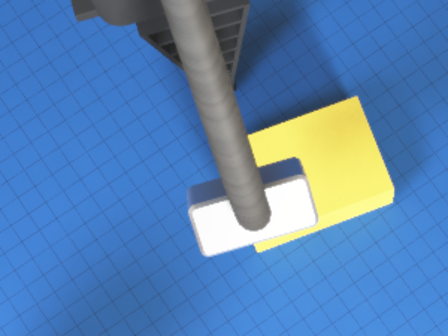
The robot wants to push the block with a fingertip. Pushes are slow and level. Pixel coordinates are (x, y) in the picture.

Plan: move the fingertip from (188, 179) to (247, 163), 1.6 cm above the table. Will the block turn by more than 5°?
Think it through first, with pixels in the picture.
In the picture, it goes mostly right.
The center of mass is at (306, 175).
The push's line passes above the center of mass.
Pushing right, above the center of mass, turns it clockwise.
Answer: Yes
